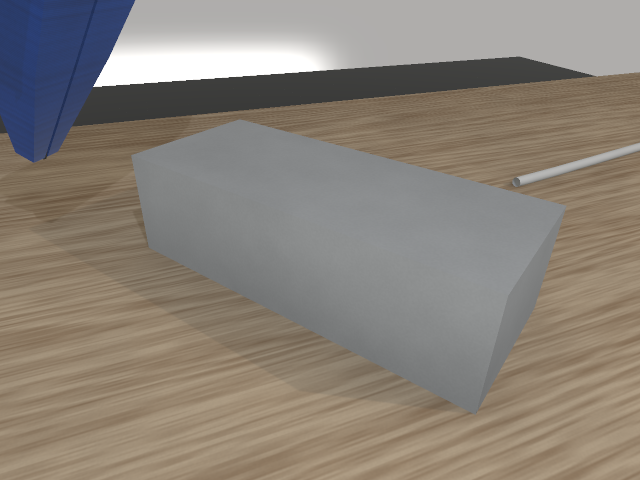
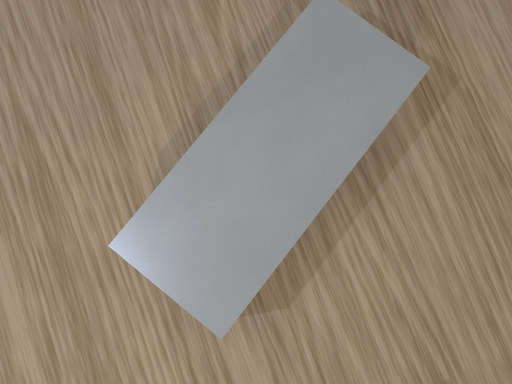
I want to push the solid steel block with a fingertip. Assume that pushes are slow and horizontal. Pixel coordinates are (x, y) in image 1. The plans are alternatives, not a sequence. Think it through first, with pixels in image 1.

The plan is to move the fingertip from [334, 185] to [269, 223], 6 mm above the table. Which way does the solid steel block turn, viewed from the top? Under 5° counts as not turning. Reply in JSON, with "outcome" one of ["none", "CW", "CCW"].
Center of mass: [327, 229]
Looking along the push, its line passes 42 mm right of the center of mass.
Pushing on the right turns it counterclockwise.
Answer: {"outcome": "CCW"}

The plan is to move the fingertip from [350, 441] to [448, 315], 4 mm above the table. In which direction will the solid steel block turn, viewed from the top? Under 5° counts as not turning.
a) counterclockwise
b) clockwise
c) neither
Center of mass: [327, 229]
Looking along the push, its line passes 53 mm right of the center of mass.
Pushing on the right turns it counterclockwise.
Answer: a

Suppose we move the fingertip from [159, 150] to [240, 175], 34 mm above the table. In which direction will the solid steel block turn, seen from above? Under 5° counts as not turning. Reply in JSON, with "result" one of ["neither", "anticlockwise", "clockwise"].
Center of mass: [327, 229]
The line of the push goes through the center of mass.
That leaves almost no lever to turn it.
Answer: {"result": "neither"}

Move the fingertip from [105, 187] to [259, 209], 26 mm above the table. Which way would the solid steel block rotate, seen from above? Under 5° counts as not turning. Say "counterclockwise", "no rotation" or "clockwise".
Center of mass: [327, 229]
Looking along the push, its line passes 2 mm left of the center of mass.
That leaves almost no lever to turn it.
Answer: no rotation
